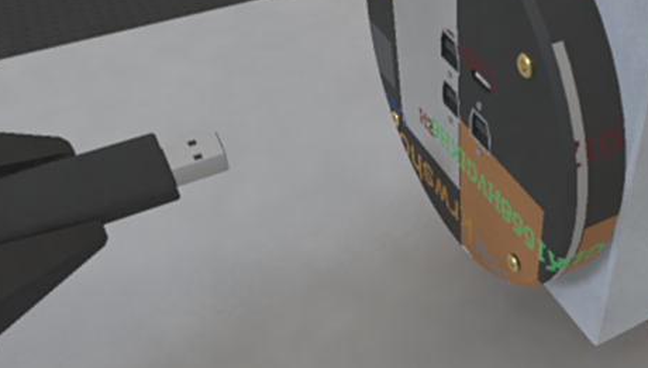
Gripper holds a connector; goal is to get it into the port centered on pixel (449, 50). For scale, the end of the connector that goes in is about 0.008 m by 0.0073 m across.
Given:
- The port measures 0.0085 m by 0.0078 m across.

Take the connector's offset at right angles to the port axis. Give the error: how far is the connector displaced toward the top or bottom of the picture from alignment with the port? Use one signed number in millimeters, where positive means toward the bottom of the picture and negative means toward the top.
+6.2 mm

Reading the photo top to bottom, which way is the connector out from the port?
Toward the bottom

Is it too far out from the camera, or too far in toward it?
Too far out from the camera, 12.5 mm.

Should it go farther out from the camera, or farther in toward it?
Farther in toward the camera, 12.5 mm.
